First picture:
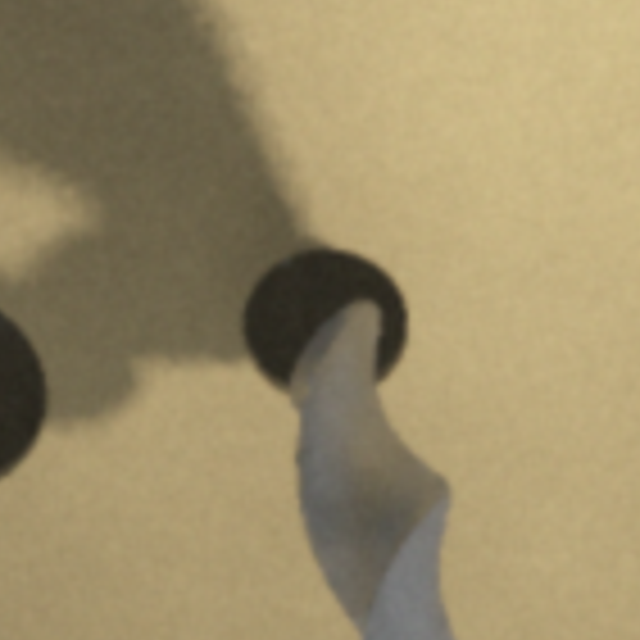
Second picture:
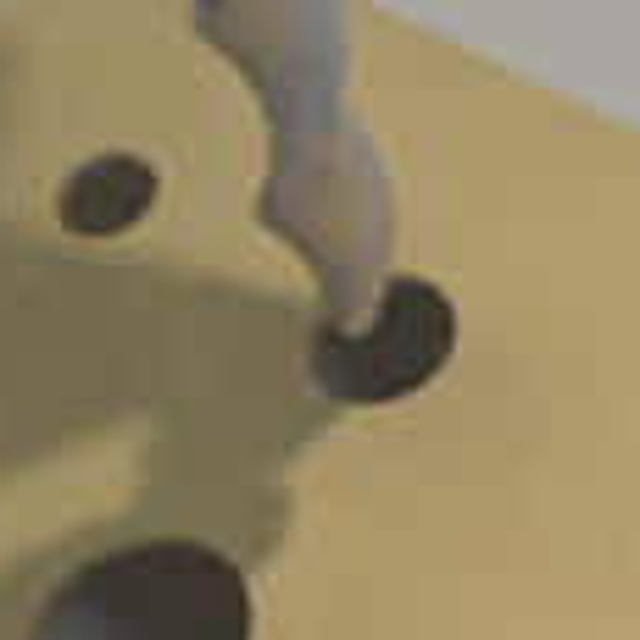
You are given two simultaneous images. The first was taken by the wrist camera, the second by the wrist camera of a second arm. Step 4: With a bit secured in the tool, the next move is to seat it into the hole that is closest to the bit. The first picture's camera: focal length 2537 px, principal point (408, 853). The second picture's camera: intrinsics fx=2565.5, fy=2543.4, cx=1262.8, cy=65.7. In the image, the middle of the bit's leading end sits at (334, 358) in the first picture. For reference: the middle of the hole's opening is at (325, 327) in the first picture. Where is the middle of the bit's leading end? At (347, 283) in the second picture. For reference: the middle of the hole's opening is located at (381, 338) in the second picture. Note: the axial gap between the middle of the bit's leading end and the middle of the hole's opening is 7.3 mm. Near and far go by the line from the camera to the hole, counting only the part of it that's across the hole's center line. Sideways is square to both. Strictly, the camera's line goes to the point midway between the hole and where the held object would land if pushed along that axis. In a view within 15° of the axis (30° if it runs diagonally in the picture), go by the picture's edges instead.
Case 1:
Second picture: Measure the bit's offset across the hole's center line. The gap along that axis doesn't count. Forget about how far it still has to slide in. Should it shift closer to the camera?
Yes

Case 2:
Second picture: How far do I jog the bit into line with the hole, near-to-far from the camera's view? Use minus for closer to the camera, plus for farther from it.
-1.2 mm

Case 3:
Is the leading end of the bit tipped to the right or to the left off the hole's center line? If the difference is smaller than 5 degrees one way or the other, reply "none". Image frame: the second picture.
Left
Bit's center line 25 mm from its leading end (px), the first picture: (396, 573)
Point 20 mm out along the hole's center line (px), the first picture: (338, 462)
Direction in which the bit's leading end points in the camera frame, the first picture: [-0.17, -0.66, 0.73]
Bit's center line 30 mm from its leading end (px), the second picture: (281, 63)
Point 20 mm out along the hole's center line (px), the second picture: (302, 212)
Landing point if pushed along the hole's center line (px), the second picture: (374, 327)
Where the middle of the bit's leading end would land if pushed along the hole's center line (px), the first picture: (330, 311)

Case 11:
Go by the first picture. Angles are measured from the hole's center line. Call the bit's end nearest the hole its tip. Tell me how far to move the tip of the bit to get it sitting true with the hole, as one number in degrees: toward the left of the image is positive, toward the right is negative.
-6°
